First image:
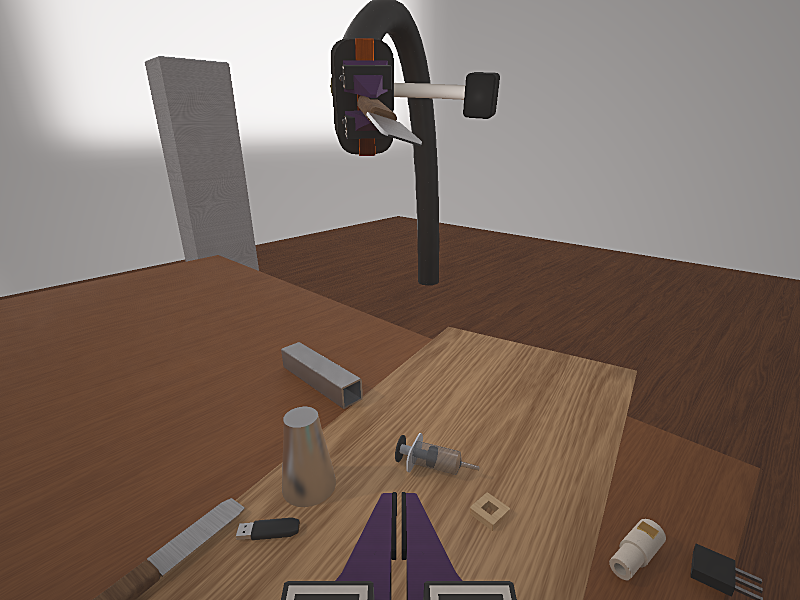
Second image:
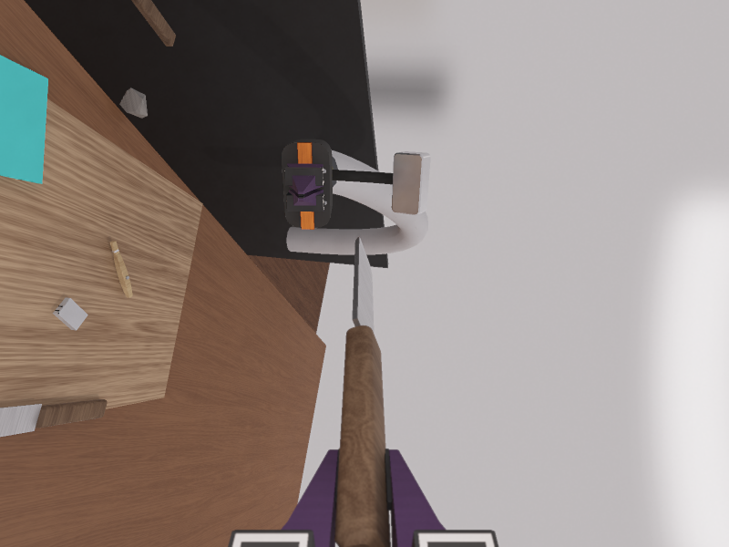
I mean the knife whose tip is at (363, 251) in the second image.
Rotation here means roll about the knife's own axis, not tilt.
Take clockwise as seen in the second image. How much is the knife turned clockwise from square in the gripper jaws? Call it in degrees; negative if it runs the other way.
-18
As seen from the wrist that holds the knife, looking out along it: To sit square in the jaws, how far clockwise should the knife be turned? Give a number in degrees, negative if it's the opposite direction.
18
